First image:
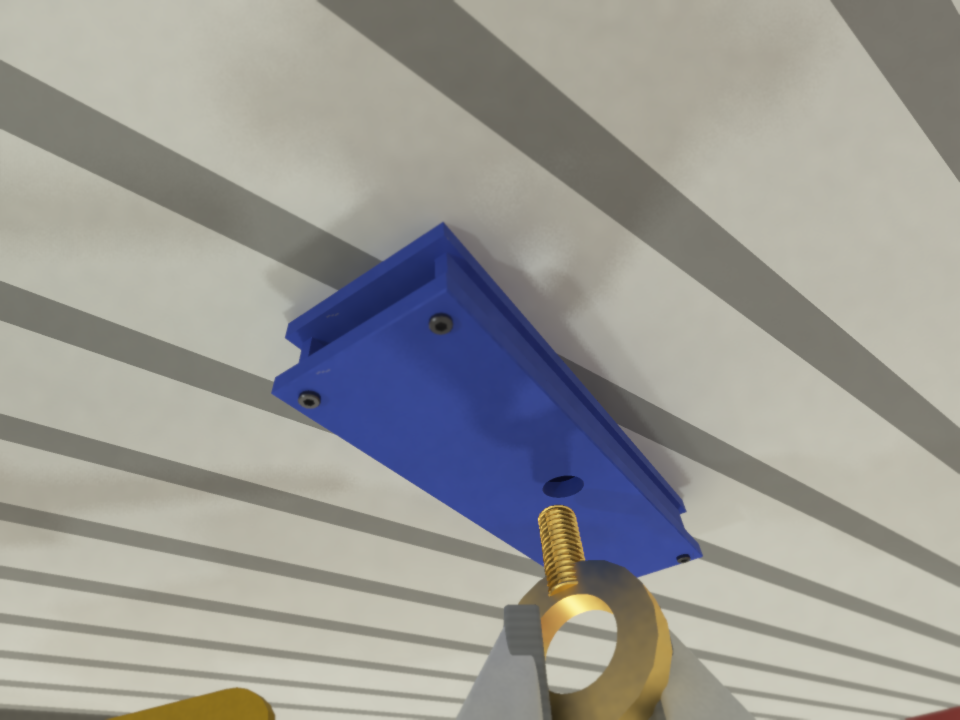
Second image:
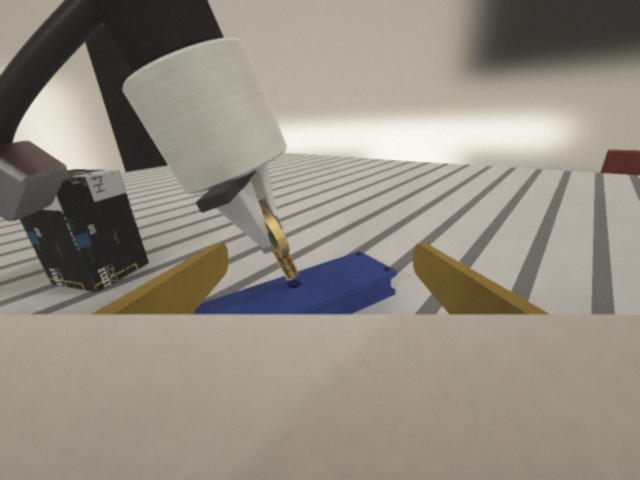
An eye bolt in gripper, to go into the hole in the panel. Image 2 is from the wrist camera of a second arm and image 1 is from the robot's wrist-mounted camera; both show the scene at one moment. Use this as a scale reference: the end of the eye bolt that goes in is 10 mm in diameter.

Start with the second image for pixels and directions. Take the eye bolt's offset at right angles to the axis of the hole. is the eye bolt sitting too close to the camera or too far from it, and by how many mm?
too close to the camera, 3 mm
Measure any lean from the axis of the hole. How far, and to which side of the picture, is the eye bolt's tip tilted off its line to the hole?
19° to the right
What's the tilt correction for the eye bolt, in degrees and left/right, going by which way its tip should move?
19° left
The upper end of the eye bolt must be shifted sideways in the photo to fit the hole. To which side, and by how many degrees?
Right, 19°
